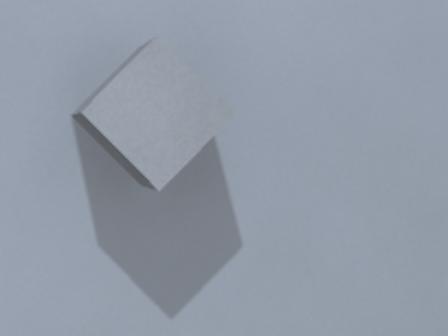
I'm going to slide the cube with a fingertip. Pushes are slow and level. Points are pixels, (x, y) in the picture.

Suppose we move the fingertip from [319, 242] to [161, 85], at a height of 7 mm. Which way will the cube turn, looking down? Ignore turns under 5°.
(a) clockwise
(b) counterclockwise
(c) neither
b
